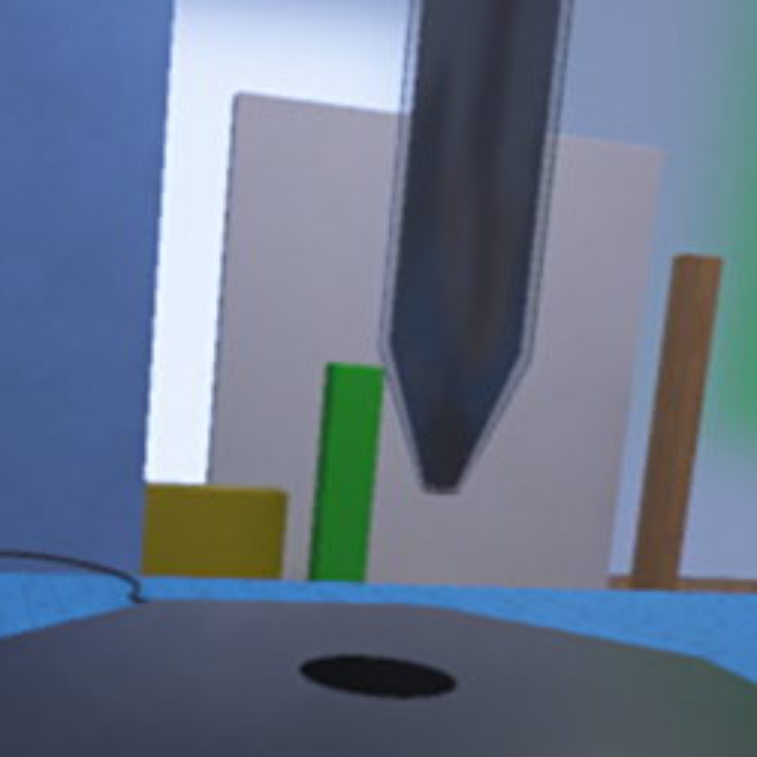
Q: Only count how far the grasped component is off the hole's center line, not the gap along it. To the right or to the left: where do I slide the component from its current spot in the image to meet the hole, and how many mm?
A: To the left, 6.4 mm
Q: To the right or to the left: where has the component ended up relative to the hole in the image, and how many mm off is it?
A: To the right, 6.4 mm
